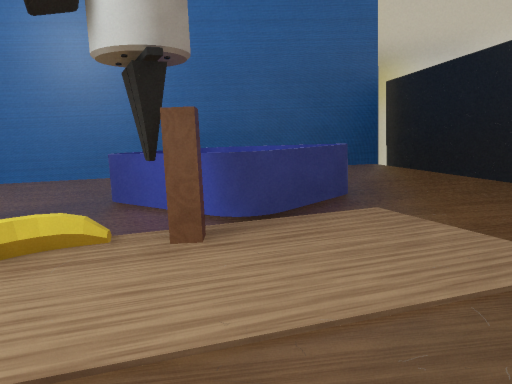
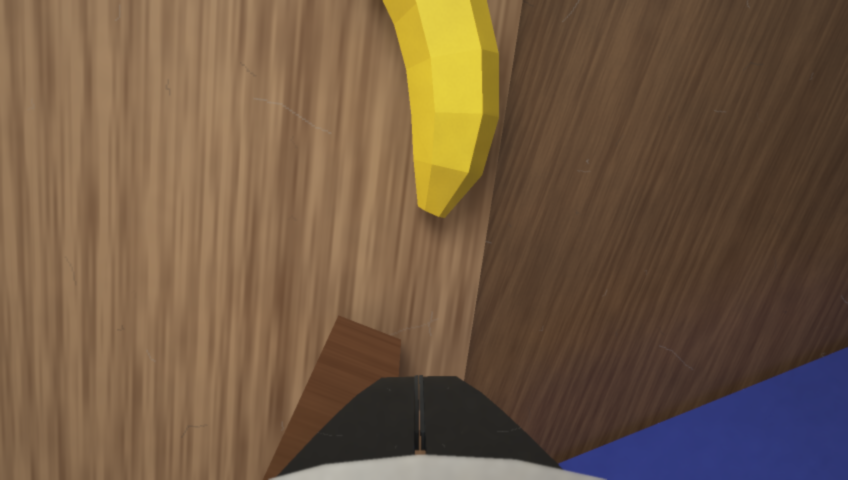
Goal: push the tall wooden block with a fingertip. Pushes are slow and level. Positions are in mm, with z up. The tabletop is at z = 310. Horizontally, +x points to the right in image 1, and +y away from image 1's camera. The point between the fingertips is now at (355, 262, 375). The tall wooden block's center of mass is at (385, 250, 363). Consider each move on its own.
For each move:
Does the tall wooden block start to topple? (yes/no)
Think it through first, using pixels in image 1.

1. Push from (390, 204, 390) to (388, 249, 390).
Center of mass: (184, 175)
Path: (177, 141) to (186, 141)
The push is 80 mm up, and the edge of the base is 14 mm past the center of mass.
Tipping takes table friction over about 0.2, and most tables have more.
Answer: yes

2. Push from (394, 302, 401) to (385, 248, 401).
Center of mass: (184, 175)
Path: (201, 128) to (180, 127)
The push is 91 mm up, and the edge of the base is 14 mm past the center of mass.
Tipping takes table friction over about 0.2, and most tables have more.
Answer: yes
